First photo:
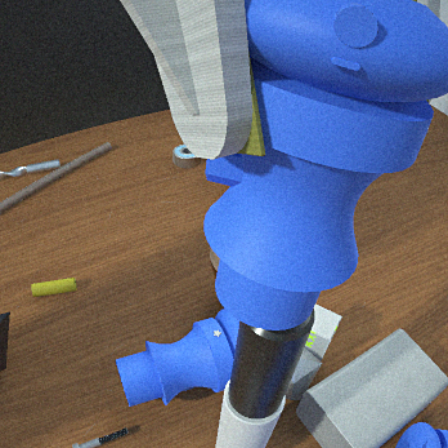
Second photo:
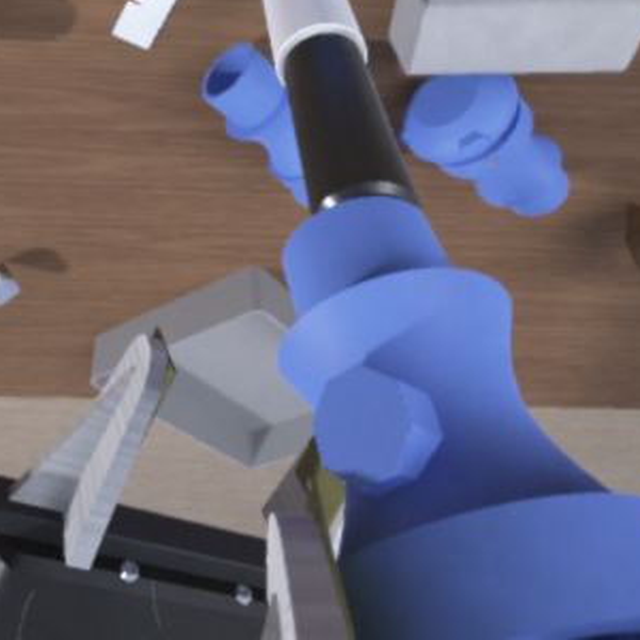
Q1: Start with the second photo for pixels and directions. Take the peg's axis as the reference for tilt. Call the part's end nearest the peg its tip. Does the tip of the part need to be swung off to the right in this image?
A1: Yes.
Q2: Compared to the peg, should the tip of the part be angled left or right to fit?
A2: Right.
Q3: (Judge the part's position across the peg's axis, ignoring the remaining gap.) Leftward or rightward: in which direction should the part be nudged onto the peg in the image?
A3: Rightward
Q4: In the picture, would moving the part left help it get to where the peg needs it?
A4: No
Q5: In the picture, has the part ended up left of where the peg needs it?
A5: Yes
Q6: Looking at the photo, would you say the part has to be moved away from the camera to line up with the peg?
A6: Yes
